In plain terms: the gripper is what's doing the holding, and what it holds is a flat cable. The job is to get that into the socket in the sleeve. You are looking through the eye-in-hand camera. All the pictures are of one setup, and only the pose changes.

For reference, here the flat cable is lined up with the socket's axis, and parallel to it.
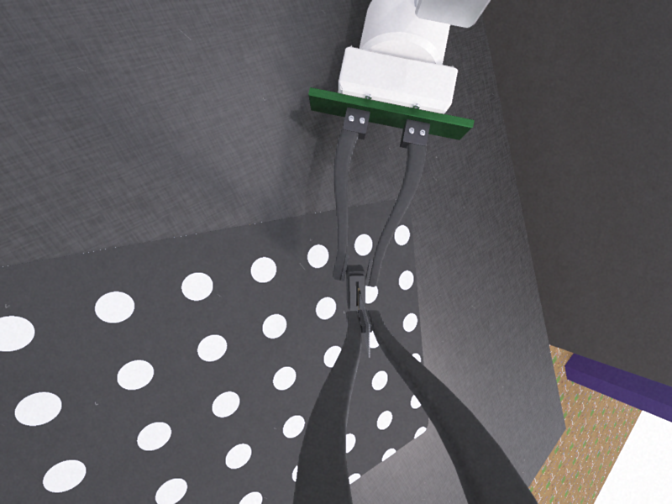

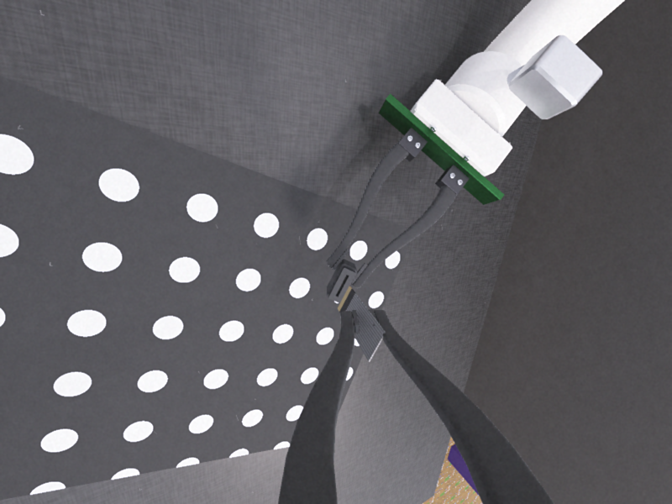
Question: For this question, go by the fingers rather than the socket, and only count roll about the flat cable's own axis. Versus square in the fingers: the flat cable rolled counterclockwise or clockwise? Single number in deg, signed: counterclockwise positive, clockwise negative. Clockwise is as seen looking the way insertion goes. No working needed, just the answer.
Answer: -29.2

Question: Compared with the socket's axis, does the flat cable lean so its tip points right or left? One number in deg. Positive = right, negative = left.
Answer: -13.8

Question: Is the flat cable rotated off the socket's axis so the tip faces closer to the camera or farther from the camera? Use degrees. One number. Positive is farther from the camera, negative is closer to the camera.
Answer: -10.4

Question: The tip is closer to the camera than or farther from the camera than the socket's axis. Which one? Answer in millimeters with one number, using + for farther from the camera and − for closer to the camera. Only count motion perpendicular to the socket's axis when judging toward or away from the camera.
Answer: 0.0

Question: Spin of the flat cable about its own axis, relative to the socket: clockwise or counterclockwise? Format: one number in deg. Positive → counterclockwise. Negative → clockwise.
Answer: 0.2
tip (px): [344, 297]
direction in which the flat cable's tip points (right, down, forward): [-0.27, -0.31, 0.91]

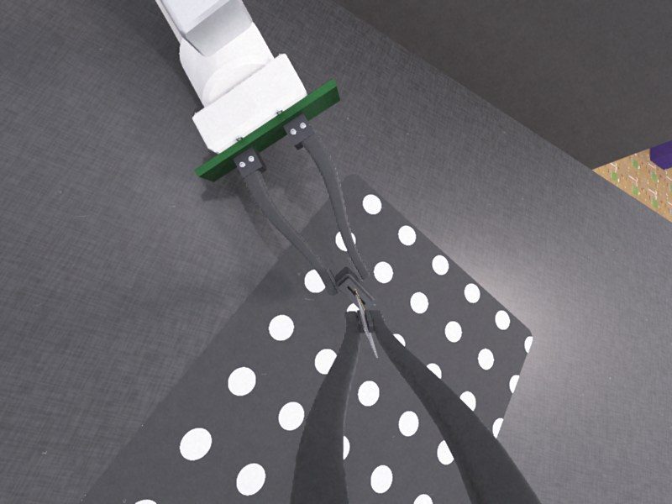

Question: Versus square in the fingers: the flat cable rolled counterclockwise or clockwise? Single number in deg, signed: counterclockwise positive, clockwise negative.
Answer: 21.1

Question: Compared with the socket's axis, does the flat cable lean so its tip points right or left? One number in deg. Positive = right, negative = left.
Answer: 0.3

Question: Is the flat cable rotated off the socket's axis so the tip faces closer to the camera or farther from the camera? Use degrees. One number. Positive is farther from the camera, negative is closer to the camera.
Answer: -1.0

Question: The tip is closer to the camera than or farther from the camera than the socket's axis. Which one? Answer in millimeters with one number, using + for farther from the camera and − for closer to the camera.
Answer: -1.6

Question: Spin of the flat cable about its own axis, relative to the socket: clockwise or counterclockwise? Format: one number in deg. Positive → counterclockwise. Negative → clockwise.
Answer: -20.5
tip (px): [359, 299]
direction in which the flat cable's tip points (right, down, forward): [-0.02, -0.23, 0.97]

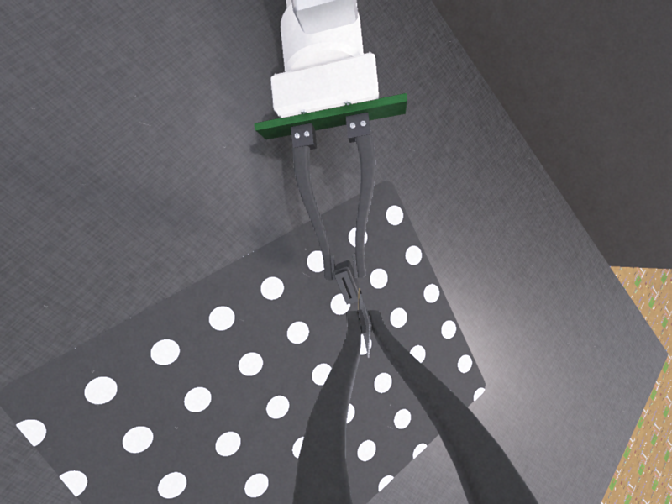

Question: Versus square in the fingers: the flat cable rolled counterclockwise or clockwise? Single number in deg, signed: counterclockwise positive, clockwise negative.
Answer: -2.8

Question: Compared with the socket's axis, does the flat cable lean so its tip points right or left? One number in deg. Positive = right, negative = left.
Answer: -5.9

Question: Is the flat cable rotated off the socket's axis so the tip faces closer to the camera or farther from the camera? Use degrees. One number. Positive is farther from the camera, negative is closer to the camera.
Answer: 3.2

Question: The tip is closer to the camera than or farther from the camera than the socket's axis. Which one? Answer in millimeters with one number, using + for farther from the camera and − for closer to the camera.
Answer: -4.7

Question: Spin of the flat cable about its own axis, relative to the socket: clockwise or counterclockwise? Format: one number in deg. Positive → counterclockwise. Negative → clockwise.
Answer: -22.3
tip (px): [358, 300]
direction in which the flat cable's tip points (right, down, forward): [-0.01, -0.20, 0.98]

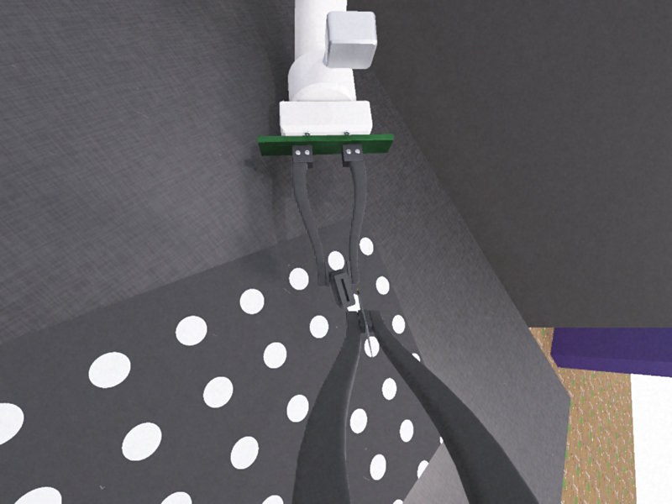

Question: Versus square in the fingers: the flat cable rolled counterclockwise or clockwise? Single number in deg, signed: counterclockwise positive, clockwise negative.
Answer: 8.3

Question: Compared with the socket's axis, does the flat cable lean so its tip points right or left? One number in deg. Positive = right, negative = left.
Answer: 8.7

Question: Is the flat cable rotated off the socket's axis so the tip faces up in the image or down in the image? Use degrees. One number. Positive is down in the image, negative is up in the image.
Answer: -13.0

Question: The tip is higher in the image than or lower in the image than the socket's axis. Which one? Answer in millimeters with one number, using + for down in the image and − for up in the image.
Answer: 3.2

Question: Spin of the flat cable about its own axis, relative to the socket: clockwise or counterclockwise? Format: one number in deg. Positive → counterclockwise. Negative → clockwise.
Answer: -5.5
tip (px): [359, 300]
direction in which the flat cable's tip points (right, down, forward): [-0.01, -0.20, 0.98]
